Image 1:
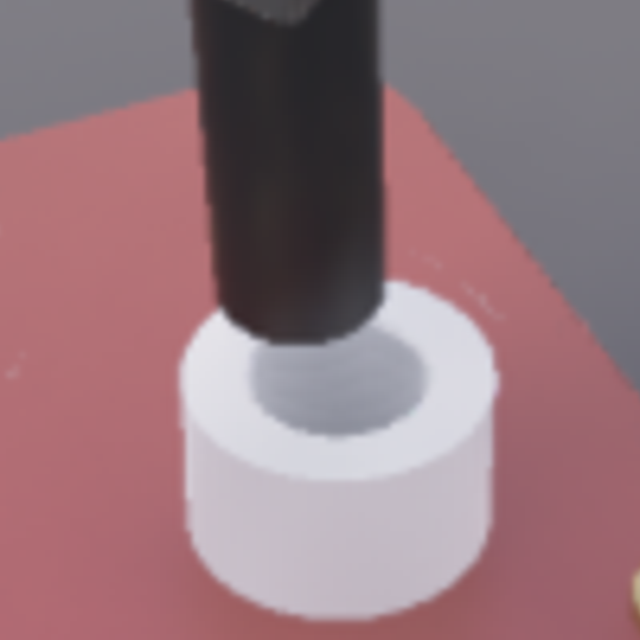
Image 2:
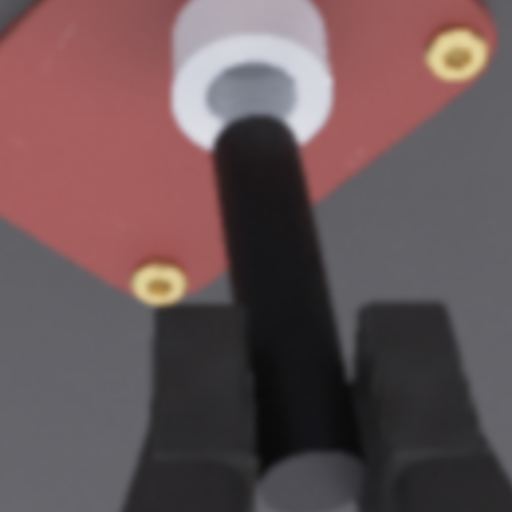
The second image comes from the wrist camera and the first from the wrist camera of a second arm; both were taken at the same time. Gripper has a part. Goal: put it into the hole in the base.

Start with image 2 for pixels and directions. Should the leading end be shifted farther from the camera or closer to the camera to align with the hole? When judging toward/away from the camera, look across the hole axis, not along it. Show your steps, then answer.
Image 2: leading end at (254, 147), hole at (252, 98)
Image 1: leading end at (301, 285), hole at (338, 374)
Let g be the gap along the axis, d the offset away from image 2's camera, and s the offset to the right in image 2
s ≈ 0.0 mm
In image 2 it looks 4.9 mm out along the axis: 0.64 g + 0.77 d = 4.9
In image 1 it looks -1.9 mm across the axis (right is positive): -0.94 d - 0.33 s = -1.9
Solving: g = 5.2 mm, d = 2.0 mm
Answer: closer

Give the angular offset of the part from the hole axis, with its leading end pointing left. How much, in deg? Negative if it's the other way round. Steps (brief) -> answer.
Leading end at (254, 147)
30 mm back along its center line: (295, 380)
If it were straight, that would be at (266, 382)
The difference has a component of 29.1 px right
At about 11.89 px/mm, that's 29.1 / 11.89 = 2.4 mm
Its rear end leans asin(2.4 / 30) = 5° that way, so its leading end points left
Answer: +5
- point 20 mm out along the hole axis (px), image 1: (337, 52)
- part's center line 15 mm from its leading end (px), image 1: (287, 53)
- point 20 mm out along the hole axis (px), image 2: (259, 238)
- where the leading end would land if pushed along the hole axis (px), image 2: (252, 113)
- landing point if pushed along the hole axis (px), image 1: (302, 366)
